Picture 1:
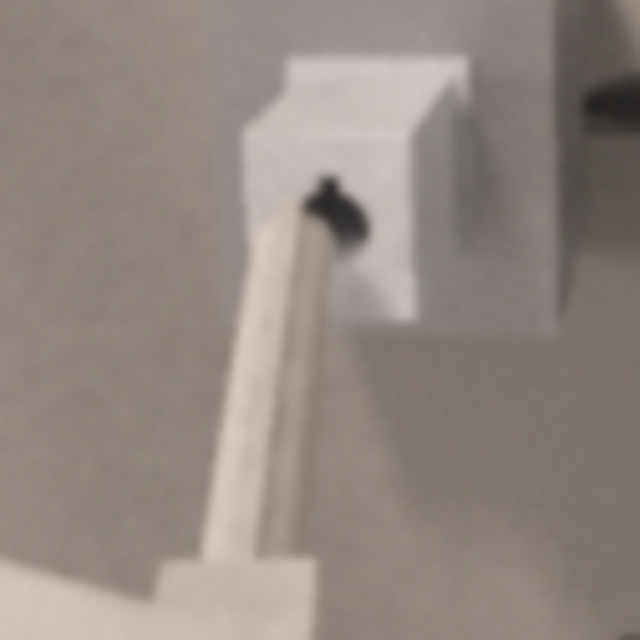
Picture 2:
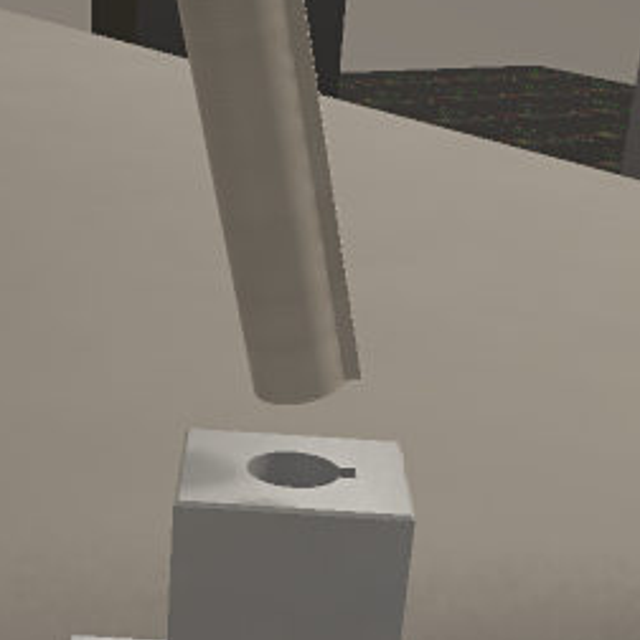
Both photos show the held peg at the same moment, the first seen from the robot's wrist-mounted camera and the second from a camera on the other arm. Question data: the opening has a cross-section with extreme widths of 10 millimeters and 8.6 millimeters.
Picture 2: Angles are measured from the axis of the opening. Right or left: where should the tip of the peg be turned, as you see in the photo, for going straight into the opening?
left

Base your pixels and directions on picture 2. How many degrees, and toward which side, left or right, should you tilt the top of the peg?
13 degrees, right

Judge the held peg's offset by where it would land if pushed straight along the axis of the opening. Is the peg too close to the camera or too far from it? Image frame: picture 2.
Too far

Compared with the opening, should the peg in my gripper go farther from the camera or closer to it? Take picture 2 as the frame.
It should go closer to the camera.

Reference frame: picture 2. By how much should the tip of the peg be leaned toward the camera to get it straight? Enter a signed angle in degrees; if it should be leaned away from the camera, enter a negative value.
8°

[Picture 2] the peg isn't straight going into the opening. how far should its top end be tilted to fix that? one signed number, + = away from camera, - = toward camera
+8°

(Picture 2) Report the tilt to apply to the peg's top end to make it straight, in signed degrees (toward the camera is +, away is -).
-8°
